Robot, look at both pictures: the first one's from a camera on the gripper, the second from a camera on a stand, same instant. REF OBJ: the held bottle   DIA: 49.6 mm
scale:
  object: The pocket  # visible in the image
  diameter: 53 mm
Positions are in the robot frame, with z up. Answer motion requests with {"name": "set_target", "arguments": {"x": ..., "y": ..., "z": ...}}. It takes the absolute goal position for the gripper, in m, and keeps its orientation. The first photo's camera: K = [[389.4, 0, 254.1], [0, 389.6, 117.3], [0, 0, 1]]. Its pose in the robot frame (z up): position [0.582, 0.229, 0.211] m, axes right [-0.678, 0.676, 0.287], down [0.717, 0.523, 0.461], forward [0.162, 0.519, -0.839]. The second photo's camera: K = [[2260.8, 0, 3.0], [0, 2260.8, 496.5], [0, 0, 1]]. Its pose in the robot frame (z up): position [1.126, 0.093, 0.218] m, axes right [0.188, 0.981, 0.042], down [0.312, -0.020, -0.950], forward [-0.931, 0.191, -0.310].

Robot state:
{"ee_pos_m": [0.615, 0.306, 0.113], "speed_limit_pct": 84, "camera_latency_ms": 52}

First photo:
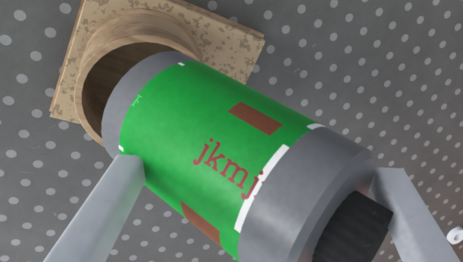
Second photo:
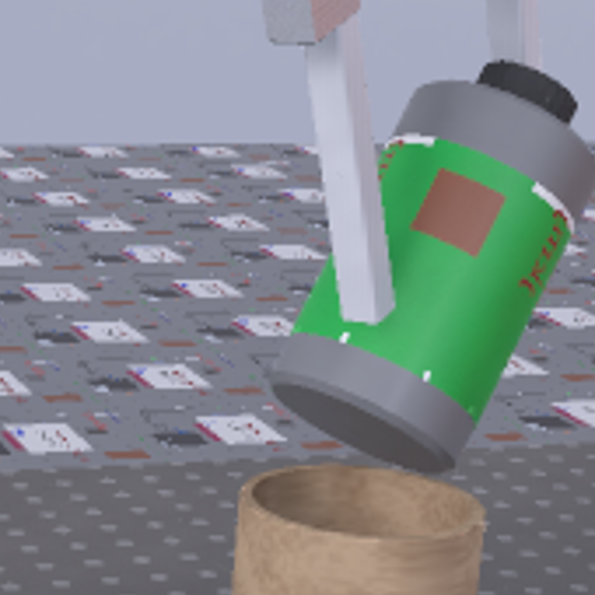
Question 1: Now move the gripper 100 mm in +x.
{"name": "set_target", "arguments": {"x": 0.715, "y": 0.306, "z": 0.113}}
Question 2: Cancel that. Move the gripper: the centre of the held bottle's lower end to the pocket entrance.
{"name": "set_target", "arguments": {"x": 0.620, "y": 0.307, "z": 0.097}}
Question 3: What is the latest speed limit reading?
84%
